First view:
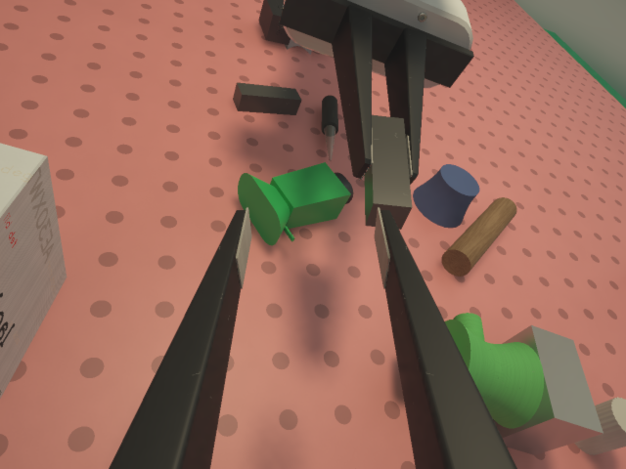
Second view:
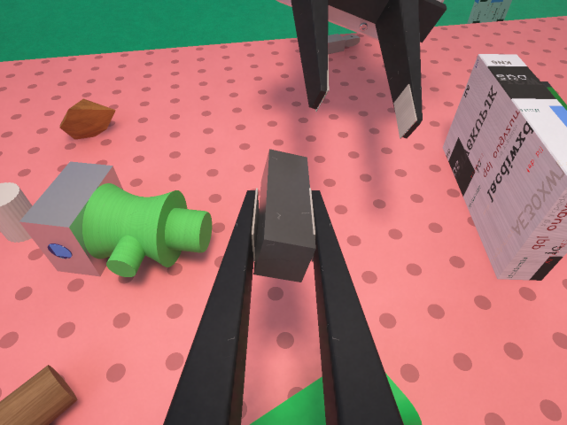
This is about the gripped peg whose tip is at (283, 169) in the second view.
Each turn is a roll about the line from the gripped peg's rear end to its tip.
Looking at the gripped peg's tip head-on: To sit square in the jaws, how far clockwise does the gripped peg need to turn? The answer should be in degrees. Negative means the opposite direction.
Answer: +14

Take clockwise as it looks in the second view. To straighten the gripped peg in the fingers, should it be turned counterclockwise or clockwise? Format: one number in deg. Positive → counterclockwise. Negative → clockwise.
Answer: +14

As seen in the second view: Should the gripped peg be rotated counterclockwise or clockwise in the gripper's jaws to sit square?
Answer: counterclockwise

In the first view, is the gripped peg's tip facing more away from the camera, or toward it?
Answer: toward
